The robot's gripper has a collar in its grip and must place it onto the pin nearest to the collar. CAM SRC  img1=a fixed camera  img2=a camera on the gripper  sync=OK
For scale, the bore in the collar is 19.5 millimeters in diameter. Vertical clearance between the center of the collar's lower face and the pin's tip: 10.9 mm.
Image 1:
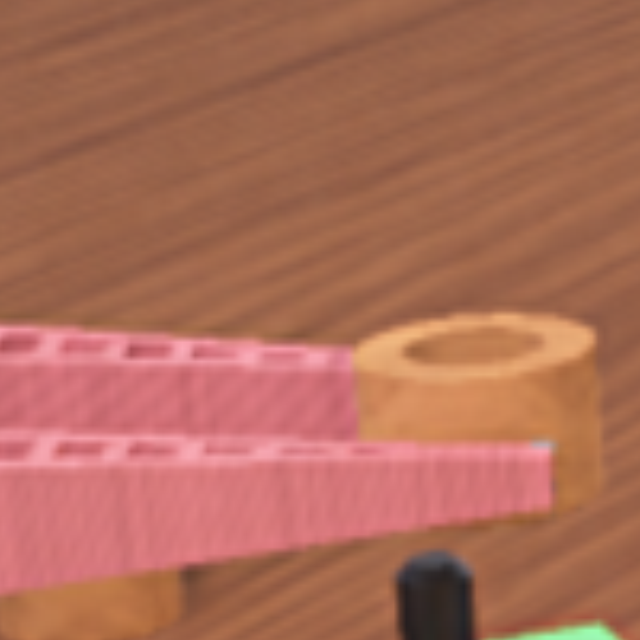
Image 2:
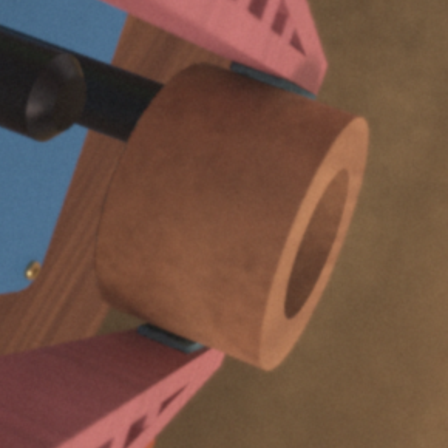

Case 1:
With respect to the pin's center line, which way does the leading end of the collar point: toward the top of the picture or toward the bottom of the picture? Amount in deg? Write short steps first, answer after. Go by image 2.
Leading end at [165, 186]
20 mm back along its center line: [313, 242]
If it were straight, that would be at [312, 242]
The difference has a component of 0.2 px toward the top of the picture
At about 8.25 px/mm, that's 0.2 / 8.25 = 0.0 mm
Its rear end leans asin(0.0 / 20) = 0° that way
So: 0 degrees
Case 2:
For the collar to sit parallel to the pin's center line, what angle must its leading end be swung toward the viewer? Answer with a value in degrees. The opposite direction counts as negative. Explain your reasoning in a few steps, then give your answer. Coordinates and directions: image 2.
Leading end at [165, 186]
20 mm back along its center line: [313, 242]
If it were straight, that would be at [312, 242]
The difference has a component of 0.0 px away from the viewer
At about 1.67 px/mm, that's 0.0 / 1.67 = 0.0 mm
Its rear end leans asin(0.0 / 20) = 0° that way
So: 0
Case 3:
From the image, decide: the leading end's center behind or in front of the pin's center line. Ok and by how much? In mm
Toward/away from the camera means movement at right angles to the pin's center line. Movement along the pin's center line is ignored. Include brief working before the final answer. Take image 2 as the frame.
Image 2: leading end at [165, 186], pin at [70, 103]
Image 1: leading end at [484, 493], pin at [431, 558]
Let g be the gap along the axis, d the offset away from image 2's camera, and s the offset downward in image 2
s ≈ 5.2 mm
In image 2 it looks 14.0 mm out along the axis: 0.89 g + 0.46 d - 0.01 s = 14.0
In image 1 it looks 7.9 mm across the axis (right is positive): 0.97 d - 0.24 s = 7.9
Solving: g = 10.9 mm, d = 9.4 mm
So: behind, 9.4 mm
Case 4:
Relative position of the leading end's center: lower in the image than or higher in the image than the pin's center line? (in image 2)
lower
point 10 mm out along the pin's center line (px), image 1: [425, 489]
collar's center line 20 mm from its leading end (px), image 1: [473, 351]
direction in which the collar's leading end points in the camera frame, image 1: [0.09, 0.96, 0.28]
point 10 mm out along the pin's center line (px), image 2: [146, 132]
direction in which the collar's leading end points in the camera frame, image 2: [-0.93, -0.34, 0.15]
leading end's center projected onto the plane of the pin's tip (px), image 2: [88, 156]
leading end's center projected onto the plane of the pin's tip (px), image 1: [491, 570]
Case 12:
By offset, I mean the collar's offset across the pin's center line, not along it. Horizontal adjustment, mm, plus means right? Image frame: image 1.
-7.9 mm
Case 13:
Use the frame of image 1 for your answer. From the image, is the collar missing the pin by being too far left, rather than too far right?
No
